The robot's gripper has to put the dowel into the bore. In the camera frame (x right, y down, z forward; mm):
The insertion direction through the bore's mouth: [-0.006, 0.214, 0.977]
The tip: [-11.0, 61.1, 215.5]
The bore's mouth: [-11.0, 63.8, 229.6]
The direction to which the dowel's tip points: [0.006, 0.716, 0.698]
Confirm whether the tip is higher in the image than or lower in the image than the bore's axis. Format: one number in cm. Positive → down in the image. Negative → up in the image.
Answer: 0.0

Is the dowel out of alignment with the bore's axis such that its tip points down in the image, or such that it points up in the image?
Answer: down

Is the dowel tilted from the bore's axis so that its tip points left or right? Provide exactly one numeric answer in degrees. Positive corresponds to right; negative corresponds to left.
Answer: +1
